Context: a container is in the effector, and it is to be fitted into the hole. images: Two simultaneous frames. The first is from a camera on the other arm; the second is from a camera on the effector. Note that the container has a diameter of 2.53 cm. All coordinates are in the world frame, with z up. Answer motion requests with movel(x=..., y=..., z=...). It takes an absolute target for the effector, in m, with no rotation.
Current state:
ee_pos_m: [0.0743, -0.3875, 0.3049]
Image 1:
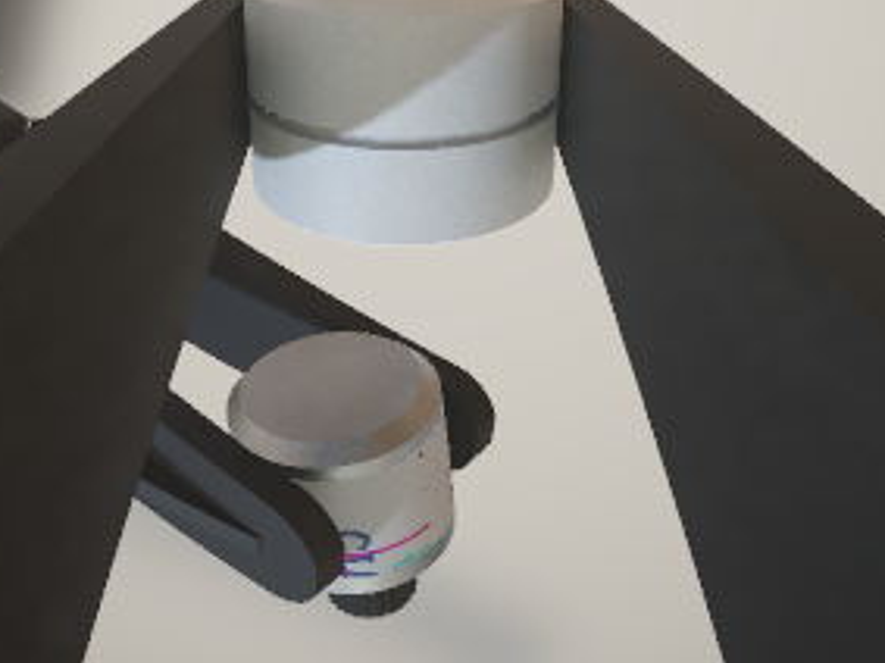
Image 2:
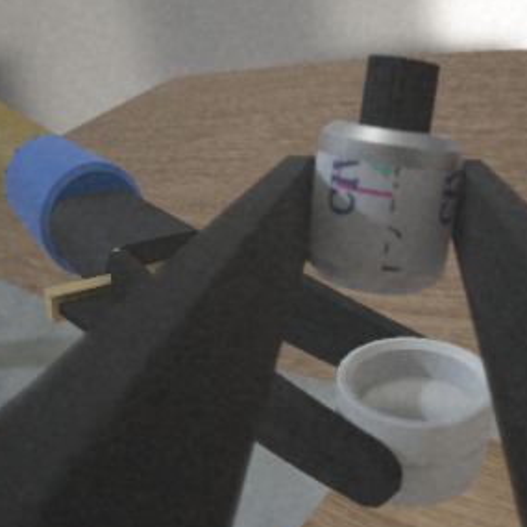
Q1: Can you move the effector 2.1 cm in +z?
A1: movel(x=0.0743, y=-0.3875, z=0.3259)
